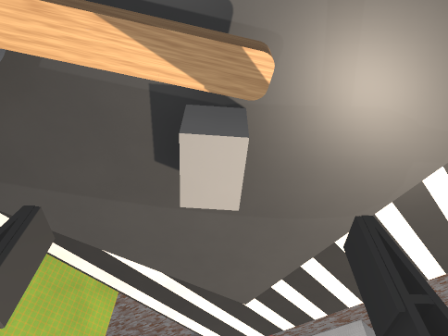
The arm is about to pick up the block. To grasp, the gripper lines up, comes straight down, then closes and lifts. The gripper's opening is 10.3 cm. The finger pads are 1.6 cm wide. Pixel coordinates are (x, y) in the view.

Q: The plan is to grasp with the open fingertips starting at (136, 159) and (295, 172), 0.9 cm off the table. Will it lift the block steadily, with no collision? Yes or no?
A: Yes
